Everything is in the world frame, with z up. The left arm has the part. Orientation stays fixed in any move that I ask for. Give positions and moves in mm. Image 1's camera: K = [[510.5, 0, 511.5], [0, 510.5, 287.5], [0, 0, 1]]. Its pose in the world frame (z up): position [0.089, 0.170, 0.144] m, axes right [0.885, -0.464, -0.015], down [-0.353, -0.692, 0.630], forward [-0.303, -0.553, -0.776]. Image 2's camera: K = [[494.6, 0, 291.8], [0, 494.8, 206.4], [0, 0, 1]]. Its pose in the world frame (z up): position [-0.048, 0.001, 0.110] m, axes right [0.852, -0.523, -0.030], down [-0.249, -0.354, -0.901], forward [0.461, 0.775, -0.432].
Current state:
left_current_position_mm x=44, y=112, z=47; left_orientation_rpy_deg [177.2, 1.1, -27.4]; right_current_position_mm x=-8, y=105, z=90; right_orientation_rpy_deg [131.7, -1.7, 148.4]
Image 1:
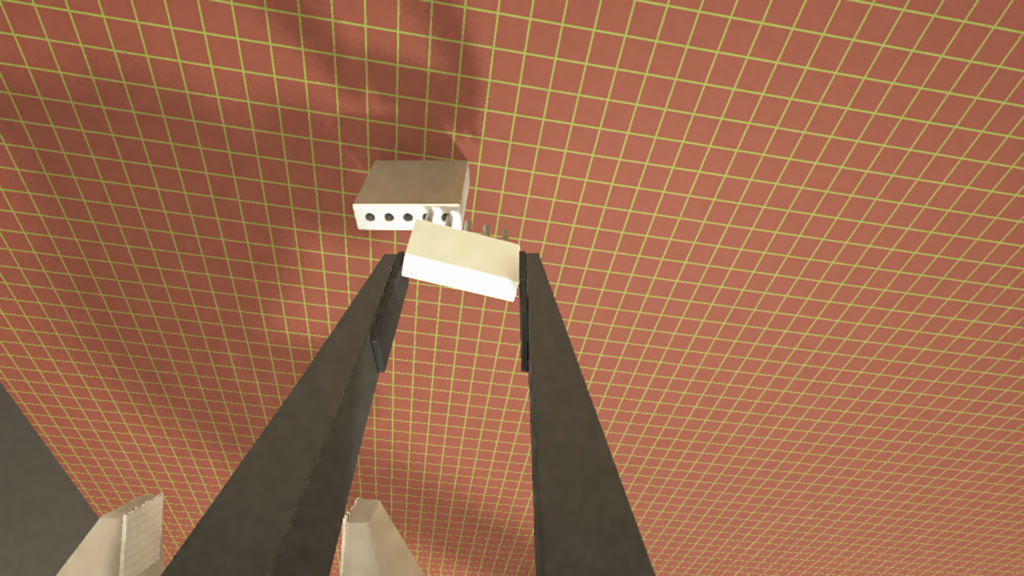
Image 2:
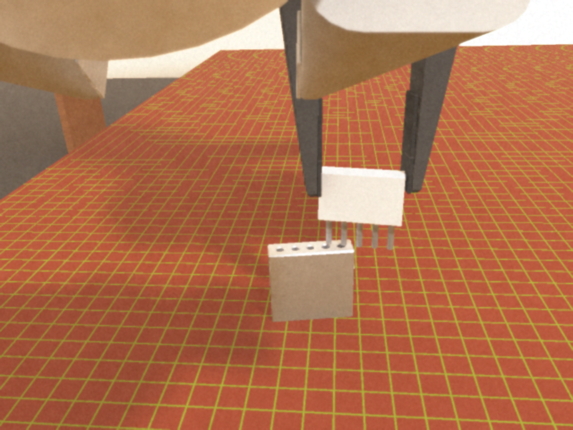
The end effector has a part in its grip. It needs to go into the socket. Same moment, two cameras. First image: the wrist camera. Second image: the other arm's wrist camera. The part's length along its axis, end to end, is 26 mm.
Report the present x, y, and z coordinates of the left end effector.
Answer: x=44, y=112, z=47
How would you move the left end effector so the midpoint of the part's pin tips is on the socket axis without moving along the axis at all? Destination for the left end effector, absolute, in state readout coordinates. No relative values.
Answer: x=30, y=121, z=47
